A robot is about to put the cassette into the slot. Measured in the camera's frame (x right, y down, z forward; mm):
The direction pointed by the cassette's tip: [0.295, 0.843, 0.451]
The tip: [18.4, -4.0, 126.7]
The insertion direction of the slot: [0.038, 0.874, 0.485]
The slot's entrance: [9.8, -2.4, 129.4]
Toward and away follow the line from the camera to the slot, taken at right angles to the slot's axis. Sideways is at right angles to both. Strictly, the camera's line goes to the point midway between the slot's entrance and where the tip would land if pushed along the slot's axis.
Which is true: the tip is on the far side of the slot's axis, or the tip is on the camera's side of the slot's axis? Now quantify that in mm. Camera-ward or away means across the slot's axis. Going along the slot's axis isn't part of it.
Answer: camera's side, 1 mm
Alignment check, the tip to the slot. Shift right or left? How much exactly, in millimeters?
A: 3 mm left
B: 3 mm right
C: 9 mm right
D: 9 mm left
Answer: D
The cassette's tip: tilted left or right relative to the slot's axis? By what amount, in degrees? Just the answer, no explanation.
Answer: right, 15.0°
